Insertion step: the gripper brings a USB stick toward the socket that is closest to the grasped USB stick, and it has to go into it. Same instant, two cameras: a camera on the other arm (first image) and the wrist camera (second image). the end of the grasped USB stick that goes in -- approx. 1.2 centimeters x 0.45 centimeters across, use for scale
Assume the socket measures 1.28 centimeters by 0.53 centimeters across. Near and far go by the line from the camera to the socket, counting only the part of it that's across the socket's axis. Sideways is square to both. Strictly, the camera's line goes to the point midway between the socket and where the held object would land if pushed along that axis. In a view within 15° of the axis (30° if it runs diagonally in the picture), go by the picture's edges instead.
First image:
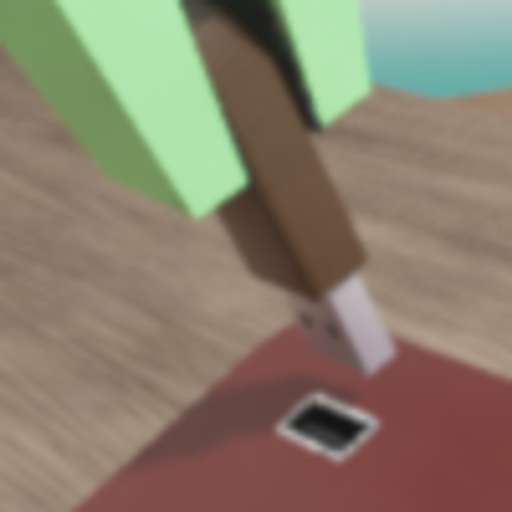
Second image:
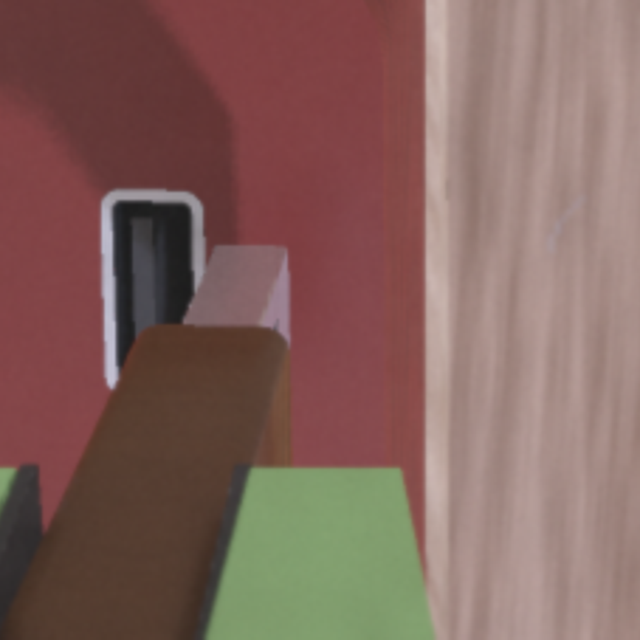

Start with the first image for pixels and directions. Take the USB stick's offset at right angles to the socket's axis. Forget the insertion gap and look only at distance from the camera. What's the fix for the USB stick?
Move it toward the camera.

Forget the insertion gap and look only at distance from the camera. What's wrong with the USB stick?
Too far from the camera.

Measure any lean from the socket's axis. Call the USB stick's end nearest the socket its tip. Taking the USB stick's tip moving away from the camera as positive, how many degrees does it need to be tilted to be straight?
-2°

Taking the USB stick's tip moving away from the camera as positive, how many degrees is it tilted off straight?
2°

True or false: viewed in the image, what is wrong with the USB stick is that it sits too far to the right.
True

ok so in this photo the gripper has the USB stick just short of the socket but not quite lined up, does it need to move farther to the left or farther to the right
farther to the left

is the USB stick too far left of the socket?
no

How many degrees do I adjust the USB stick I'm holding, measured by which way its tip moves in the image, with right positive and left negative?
3°

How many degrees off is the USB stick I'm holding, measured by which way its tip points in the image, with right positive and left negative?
-3°
